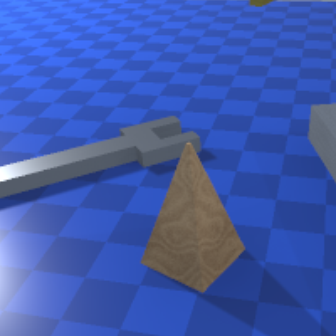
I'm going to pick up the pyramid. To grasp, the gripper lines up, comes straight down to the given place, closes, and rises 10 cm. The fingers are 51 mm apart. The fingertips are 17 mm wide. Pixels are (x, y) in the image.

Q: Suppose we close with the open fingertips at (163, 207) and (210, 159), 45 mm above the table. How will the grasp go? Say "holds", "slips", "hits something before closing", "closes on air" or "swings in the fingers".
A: holds
